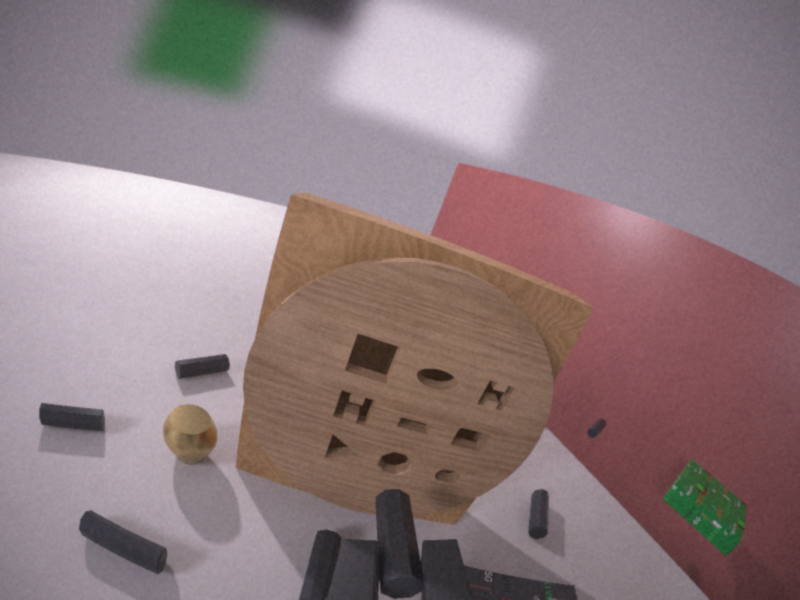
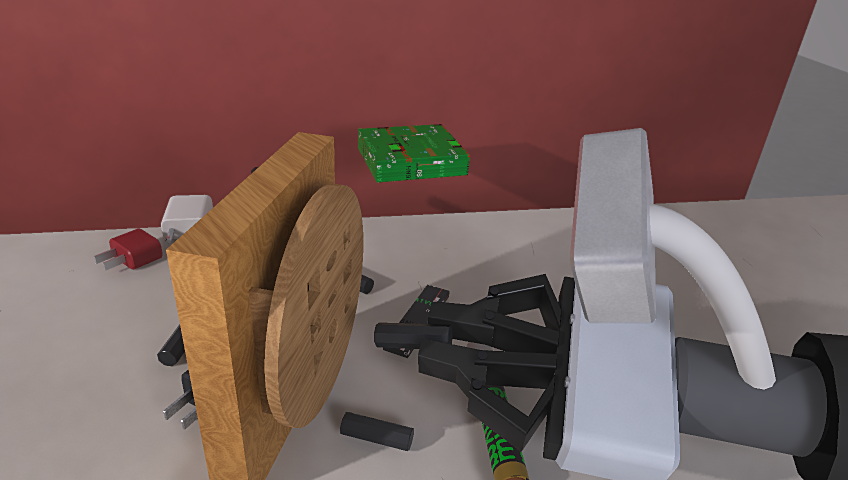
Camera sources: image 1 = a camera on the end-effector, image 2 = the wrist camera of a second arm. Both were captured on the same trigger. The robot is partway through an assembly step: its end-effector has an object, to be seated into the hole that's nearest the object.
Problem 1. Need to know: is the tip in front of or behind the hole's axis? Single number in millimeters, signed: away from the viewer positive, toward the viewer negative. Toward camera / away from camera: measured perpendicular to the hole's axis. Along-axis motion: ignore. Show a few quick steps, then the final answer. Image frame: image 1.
Image 1: tip at x=392, y=500, hole at x=394, y=464
Image 2: tip at x=377, y=334, hole at x=333, y=331
Let g be the gap along the axis, d the offset away from image 1's camera, and s the offset to the right in image 1
s ≈ -0.7 mm
In image 1 it looks 13.2 mm out along the axis: 0.71 g + 0.7 d = 13.2
In image 2 it looks 22.1 mm out along the axis: 0.96 g + 0.23 d + 0.13 s = 22.1
Solving: g = 24.6 mm, d = -6.1 mm
=> -6.1
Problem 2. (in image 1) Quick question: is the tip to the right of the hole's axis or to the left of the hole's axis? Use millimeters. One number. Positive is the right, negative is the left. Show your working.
Tip at x=392, y=500, hole at x=394, y=464
Gap along the axis ≈ 24.5 mm
Pushed straight in, it lands at x=392, y=454
Its miss has a component of 1.7 px to the left
Scale that way ≈ 2.48 px/mm
Offset = 1.7 / 2.48 = 0.7 mm
=> -0.7
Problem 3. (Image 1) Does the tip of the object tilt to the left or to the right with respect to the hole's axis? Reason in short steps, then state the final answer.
Tip at x=392, y=500
30 mm back along its center line: x=399, y=566
If it were straight, that would be at x=391, y=574
The difference has a component of 7.9 px to the right
At about 3.51 px/mm, that's 7.9 / 3.51 = 2.3 mm
Its rear end leans asin(2.3 / 30) = 4° that way, so its tip points to the left
=> Left
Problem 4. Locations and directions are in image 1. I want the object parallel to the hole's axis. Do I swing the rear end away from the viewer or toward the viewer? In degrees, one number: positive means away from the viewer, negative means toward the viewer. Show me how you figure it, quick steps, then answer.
If it were straight, the object would be seen about 51° from end-on
It's seen about 43° from end-on
Its rear end leans 51 - 43 = 8° toward the viewer, so its tip points away from the viewer
=> 8
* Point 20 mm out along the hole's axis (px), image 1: x=394, y=501
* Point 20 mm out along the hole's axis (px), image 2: x=370, y=338
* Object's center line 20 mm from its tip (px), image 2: x=415, y=336
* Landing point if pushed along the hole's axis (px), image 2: x=331, y=326
